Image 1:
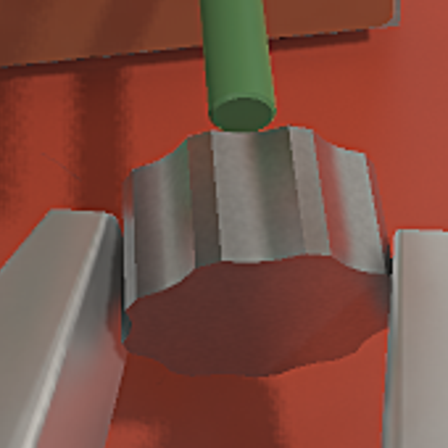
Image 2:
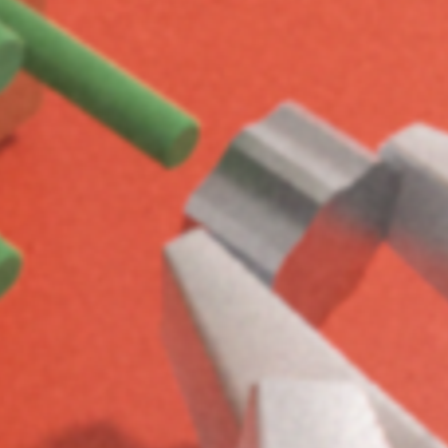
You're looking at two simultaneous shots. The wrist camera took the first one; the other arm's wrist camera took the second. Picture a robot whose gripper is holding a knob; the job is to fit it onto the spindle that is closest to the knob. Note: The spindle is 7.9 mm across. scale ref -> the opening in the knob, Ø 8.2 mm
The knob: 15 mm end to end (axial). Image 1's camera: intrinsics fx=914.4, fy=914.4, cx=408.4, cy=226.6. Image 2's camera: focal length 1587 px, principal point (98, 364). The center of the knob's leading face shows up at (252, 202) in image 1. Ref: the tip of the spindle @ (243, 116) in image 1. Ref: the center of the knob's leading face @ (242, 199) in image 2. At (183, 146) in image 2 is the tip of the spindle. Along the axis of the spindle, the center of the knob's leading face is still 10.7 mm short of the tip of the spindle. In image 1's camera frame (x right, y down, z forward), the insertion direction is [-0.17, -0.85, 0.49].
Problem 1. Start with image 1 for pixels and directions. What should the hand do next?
Shift the knob 0.22 cm towards the camera. Then push it straight on.

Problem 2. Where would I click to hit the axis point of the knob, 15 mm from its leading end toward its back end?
(265, 321)

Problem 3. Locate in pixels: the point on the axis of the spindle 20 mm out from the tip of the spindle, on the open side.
(258, 264)

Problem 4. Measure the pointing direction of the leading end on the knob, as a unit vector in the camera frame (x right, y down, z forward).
[-0.17, -0.85, 0.49]

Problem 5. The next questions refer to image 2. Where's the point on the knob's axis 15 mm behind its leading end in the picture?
(329, 260)

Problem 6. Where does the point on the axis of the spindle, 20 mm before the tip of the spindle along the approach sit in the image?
(298, 225)

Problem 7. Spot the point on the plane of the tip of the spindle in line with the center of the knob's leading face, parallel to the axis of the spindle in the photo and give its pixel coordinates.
(182, 158)

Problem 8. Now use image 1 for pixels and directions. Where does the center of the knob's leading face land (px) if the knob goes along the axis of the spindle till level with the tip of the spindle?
(244, 127)

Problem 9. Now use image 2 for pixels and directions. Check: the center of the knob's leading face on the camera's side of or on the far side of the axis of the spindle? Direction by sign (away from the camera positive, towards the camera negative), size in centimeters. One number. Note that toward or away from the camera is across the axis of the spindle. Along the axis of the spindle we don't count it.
0.16

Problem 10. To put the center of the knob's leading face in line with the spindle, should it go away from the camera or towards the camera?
towards
